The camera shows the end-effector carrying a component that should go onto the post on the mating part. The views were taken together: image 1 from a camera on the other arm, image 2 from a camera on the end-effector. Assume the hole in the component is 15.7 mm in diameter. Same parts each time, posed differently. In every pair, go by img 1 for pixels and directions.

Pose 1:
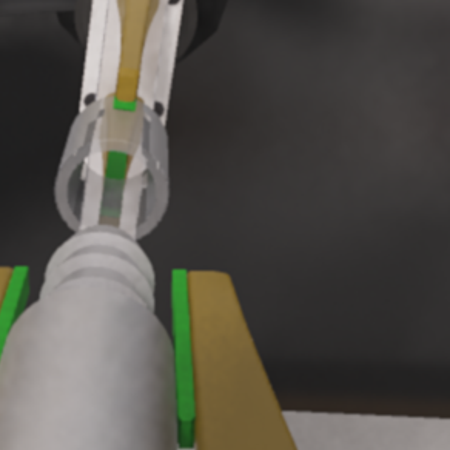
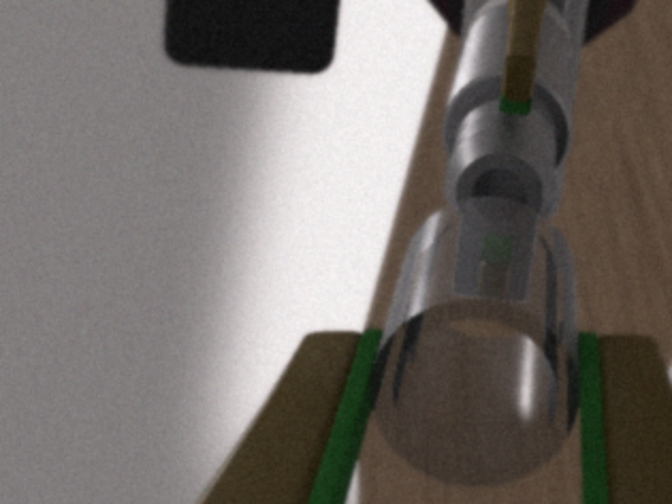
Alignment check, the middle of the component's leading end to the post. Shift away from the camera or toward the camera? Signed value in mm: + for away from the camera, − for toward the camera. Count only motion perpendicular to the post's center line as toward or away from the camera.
0
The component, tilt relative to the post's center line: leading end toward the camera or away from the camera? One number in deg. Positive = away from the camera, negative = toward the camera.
0
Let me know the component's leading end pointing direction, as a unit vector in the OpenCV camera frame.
[-0.01, 0.26, -0.97]
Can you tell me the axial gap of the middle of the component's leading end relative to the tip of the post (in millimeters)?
26 mm

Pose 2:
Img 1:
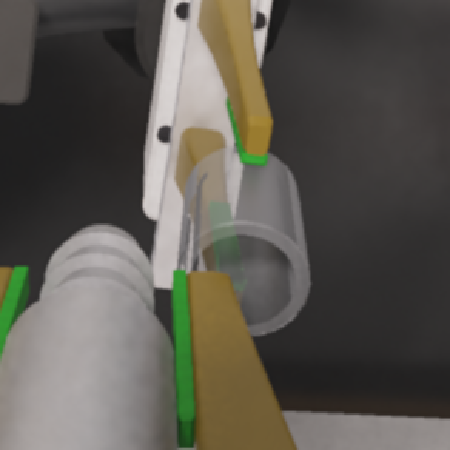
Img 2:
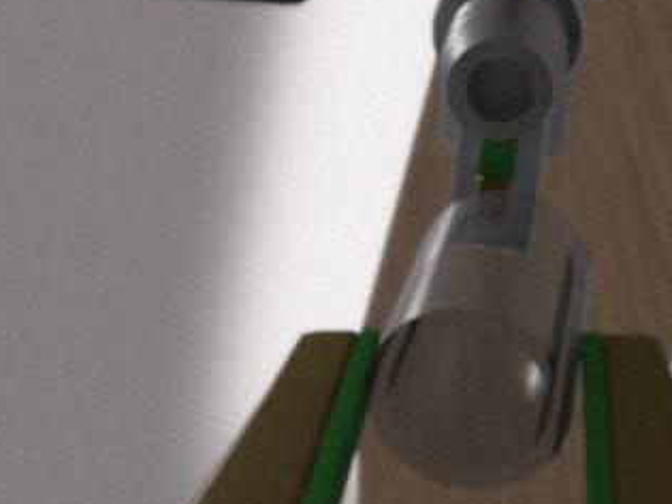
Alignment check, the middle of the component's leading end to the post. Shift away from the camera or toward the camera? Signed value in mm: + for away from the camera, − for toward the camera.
-4
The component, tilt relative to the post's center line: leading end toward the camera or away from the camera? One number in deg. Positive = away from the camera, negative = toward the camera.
5
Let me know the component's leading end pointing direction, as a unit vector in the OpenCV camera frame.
[-0.08, 0.34, -0.94]
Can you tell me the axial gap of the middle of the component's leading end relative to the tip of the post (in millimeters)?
1 mm

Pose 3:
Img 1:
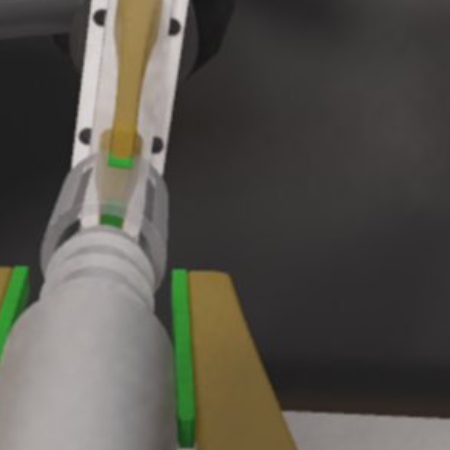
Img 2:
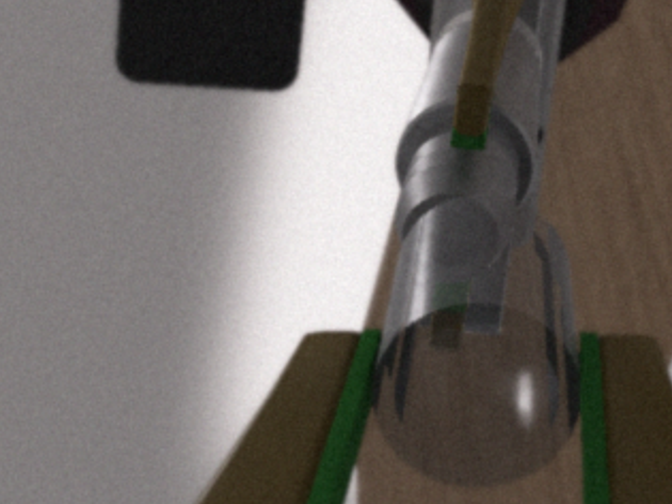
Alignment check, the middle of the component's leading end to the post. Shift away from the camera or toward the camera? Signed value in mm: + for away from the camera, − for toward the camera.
-5
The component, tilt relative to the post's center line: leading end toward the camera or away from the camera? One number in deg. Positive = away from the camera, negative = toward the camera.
-2
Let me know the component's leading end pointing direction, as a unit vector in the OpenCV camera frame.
[-0.03, 0.22, -0.97]
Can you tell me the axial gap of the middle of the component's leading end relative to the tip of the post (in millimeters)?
10 mm
